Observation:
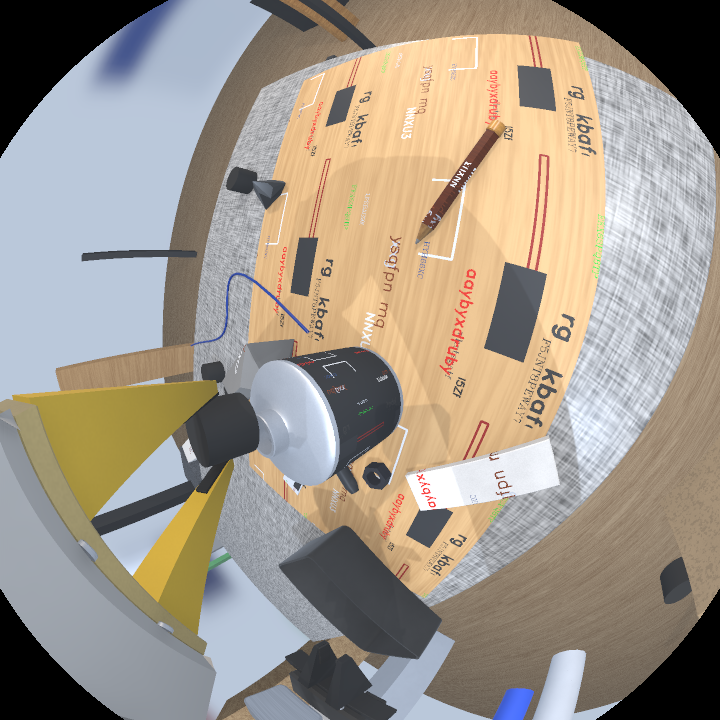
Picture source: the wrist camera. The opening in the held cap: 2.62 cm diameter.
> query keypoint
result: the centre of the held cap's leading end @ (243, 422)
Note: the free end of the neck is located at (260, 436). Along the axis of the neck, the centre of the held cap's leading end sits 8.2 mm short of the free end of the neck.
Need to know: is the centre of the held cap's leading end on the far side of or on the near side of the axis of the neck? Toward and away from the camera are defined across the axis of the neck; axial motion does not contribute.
near side
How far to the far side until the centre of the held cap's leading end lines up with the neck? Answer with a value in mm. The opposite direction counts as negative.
3.8
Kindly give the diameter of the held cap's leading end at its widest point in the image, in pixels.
61
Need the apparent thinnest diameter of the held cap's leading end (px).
26
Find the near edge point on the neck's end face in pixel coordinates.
(270, 433)
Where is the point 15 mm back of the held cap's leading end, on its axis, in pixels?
(216, 429)
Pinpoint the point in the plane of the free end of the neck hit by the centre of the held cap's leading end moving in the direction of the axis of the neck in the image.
(256, 417)
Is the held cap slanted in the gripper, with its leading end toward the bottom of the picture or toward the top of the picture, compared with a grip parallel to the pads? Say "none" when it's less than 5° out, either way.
down
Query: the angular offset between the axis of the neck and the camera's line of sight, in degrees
63
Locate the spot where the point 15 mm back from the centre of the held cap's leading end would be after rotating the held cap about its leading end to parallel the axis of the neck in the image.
(217, 431)
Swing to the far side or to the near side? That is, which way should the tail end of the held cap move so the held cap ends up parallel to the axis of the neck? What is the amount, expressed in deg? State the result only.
2° to the far side
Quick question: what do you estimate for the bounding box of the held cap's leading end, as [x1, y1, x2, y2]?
[229, 392, 259, 451]
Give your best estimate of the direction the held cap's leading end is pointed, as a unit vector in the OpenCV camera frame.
[0.58, -0.12, 0.81]
